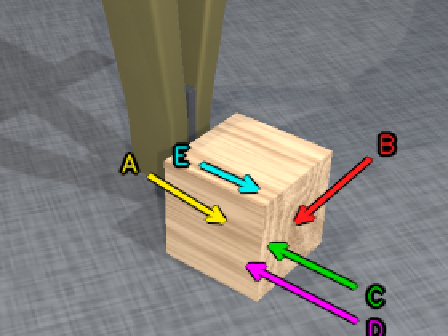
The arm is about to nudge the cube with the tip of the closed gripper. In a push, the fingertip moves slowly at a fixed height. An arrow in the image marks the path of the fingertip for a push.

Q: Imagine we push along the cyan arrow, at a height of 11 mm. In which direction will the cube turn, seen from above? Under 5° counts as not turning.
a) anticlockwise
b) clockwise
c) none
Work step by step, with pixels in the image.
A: The push goes from [202, 165] to [255, 189].
In the image, it goes mostly right.
The center of mass is at [246, 204]. Projected to the push's height, it's at [245, 224].
The push's line passes above the center of mass.
Pushing right, above the center of mass, turns it clockwise.
Answer: b
